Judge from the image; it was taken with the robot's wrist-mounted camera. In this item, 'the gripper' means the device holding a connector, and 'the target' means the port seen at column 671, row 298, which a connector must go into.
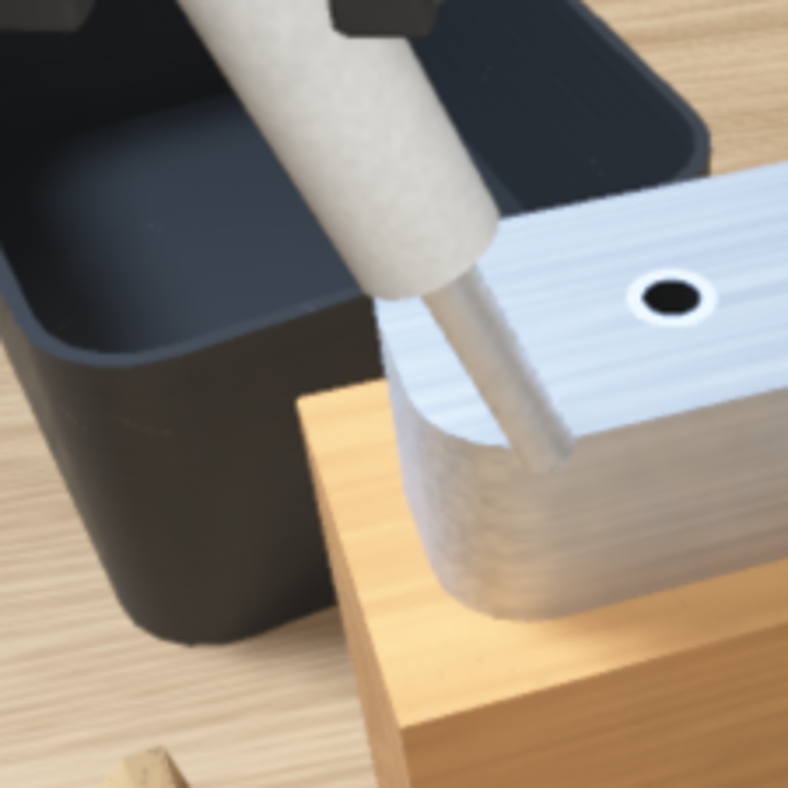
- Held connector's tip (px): (552, 456)
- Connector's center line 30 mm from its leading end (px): (327, 75)
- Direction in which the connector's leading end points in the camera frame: [0.37, 0.63, 0.68]
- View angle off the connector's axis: 52.5°
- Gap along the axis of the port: 2.1 mm
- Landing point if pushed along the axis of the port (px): (553, 478)
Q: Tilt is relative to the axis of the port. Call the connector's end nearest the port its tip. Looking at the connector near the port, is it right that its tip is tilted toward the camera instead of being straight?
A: Yes
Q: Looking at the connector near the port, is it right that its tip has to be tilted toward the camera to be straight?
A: No
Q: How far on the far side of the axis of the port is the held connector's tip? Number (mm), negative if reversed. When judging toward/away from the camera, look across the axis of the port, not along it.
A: -19.2
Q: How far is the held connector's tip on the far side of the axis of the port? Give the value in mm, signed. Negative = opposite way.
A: -19.2
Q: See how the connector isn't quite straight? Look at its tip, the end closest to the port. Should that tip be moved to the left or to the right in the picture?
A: Left
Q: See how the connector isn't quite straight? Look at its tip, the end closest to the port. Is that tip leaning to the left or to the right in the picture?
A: Right
